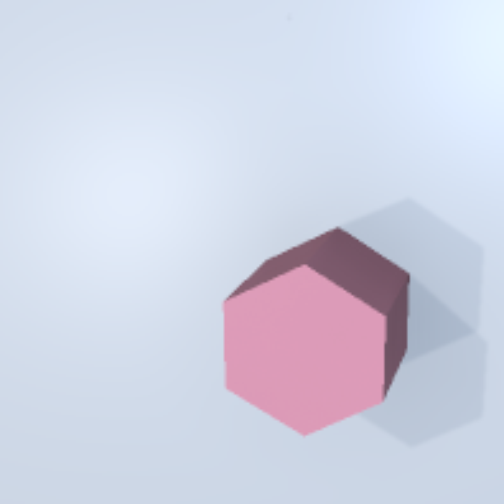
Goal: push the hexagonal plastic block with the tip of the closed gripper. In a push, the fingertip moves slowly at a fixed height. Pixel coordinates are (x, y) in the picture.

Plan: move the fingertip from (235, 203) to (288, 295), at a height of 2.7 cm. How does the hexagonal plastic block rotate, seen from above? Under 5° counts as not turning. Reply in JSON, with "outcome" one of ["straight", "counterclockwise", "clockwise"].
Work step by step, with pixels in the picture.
In the picture, it goes mostly down.
The center of mass is at (321, 328). Projected to the push's height, it's at (313, 340).
The push's line passes through the center of mass.
Pushing down, through the center of mass, slides it with almost no turn.
Answer: {"outcome": "straight"}
